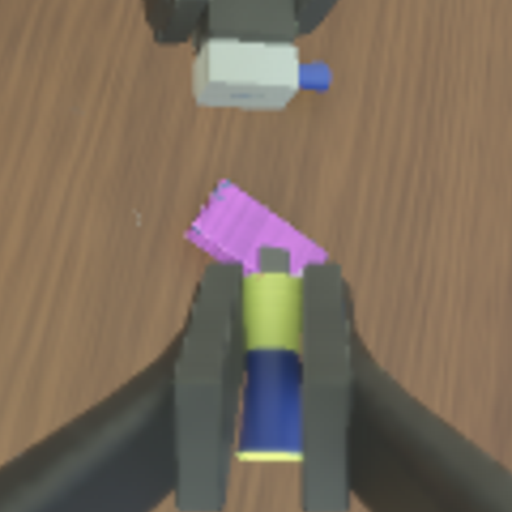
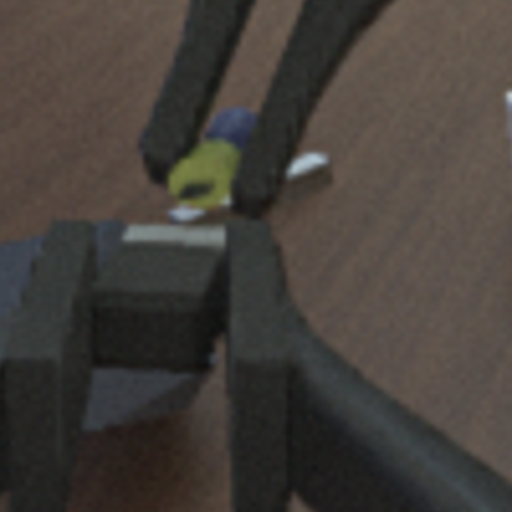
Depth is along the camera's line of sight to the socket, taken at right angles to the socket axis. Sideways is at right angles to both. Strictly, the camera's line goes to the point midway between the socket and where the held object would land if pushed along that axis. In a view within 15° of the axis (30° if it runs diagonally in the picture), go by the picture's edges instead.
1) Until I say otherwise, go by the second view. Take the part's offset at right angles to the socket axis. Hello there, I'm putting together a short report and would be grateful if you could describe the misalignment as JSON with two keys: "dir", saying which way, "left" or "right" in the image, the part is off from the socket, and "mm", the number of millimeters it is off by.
{"dir": "left", "mm": 2.9}

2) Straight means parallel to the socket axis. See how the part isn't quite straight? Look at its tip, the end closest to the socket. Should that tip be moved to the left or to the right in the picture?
Right

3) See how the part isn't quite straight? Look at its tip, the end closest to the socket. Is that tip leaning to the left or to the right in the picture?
Left

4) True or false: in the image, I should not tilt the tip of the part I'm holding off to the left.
True

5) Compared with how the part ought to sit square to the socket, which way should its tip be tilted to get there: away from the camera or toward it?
Toward it

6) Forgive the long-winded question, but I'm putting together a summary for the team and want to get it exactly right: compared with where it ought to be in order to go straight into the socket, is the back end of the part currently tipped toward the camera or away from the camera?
Toward

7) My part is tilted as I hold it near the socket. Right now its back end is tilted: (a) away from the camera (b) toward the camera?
b
